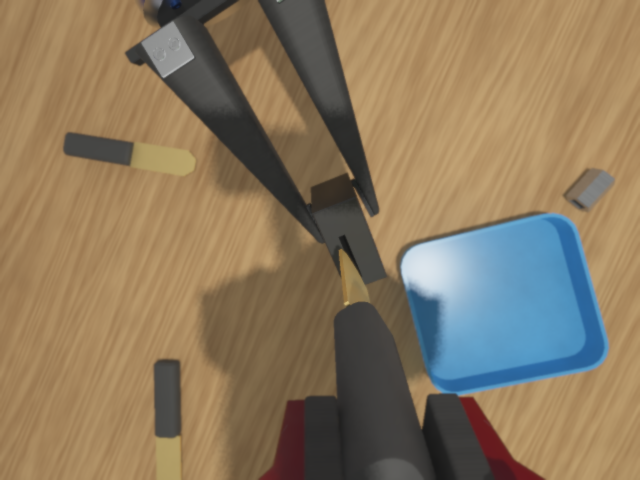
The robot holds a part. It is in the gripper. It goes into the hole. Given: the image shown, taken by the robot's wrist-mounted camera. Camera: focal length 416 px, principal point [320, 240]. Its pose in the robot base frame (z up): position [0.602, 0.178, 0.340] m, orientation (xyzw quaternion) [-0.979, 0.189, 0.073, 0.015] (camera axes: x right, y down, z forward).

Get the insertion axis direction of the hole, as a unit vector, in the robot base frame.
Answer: [0.00, 0.46, -0.89]
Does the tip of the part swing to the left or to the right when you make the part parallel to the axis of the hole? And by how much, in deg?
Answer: 1° left
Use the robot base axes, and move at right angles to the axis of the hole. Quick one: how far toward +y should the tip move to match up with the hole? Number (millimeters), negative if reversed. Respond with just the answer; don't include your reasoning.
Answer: -0.5
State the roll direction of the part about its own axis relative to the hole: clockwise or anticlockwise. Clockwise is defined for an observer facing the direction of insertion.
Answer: anticlockwise
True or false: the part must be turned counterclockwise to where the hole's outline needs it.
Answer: False
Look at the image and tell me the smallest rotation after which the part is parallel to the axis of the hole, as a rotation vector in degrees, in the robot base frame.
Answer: [8, 0, 0]
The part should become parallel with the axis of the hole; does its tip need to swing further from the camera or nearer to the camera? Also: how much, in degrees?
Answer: 8° nearer
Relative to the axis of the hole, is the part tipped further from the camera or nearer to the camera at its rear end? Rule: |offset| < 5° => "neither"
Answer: nearer
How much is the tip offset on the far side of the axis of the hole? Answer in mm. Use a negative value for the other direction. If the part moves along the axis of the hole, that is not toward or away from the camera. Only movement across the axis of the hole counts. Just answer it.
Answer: -0.5
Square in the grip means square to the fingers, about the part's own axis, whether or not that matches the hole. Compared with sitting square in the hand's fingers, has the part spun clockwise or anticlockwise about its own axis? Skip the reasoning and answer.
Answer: anticlockwise
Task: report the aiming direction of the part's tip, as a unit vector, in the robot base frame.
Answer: [-0.01, 0.33, -0.94]
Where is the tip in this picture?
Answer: [351, 263]
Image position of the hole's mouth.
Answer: [350, 257]
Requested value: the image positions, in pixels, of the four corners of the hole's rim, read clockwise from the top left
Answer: [338, 237], [344, 234], [362, 276], [356, 278]
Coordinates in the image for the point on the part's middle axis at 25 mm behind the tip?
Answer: [355, 286]
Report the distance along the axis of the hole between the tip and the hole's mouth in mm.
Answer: 7.1 mm
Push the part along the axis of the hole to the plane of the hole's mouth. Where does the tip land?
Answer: [350, 256]
